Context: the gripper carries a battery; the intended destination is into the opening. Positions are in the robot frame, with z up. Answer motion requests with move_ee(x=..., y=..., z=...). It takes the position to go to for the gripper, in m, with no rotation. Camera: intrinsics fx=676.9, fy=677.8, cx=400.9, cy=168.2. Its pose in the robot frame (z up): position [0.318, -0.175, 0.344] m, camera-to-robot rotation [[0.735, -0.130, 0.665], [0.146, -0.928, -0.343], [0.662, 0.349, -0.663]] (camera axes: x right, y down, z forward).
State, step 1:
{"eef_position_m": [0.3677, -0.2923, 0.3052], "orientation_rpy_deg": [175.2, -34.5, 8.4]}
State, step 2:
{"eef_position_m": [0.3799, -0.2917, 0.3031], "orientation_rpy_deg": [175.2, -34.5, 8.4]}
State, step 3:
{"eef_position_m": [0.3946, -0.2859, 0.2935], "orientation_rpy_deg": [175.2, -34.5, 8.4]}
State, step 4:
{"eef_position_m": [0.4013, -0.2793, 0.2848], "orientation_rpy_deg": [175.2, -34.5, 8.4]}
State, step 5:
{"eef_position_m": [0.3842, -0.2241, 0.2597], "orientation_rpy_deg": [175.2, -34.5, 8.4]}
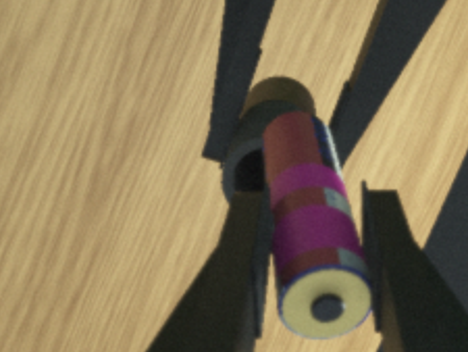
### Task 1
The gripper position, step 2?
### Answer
[0.3799, -0.2917, 0.3031]
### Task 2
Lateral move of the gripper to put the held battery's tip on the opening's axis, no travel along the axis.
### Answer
move_ee(x=0.3802, y=-0.2363, z=0.2569)
